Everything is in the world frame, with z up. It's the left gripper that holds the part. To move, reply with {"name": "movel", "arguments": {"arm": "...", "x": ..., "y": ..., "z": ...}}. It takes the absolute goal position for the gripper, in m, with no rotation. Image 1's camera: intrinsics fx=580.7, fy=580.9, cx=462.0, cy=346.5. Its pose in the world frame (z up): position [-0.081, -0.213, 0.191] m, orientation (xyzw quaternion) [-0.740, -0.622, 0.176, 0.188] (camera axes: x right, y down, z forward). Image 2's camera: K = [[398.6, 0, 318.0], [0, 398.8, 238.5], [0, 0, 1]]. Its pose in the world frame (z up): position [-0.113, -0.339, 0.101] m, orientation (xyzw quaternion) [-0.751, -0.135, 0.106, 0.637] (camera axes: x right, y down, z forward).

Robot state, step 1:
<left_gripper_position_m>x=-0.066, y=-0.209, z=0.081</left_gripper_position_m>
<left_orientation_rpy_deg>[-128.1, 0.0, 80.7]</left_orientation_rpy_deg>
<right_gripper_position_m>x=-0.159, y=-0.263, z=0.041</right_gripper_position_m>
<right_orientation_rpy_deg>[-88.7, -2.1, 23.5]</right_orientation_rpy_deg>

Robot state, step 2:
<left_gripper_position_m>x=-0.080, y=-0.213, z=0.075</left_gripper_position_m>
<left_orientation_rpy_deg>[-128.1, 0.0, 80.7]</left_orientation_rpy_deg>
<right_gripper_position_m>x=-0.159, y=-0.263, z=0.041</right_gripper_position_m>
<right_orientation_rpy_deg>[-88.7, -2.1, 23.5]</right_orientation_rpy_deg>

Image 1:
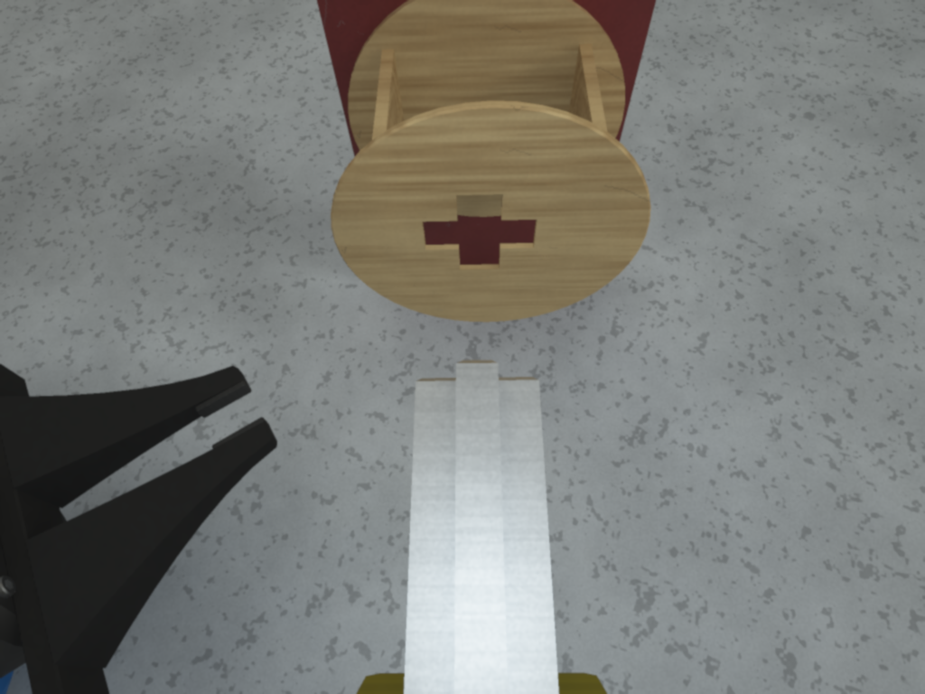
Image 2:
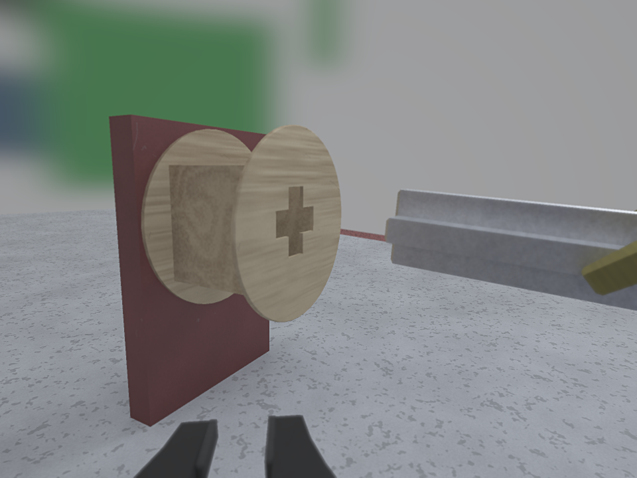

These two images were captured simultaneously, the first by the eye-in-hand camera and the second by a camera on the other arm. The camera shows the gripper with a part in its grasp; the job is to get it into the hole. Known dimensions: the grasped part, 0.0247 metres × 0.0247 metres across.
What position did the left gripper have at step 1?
x=-0.066, y=-0.209, z=0.081
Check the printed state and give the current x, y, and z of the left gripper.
x=-0.080, y=-0.213, z=0.075
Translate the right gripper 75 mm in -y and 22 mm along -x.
{"name": "movel", "arguments": {"arm": "right", "x": -0.181, "y": -0.338, "z": 0.041}}
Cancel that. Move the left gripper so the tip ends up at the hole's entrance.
{"name": "movel", "arguments": {"arm": "left", "x": -0.120, "y": -0.205, "z": 0.073}}
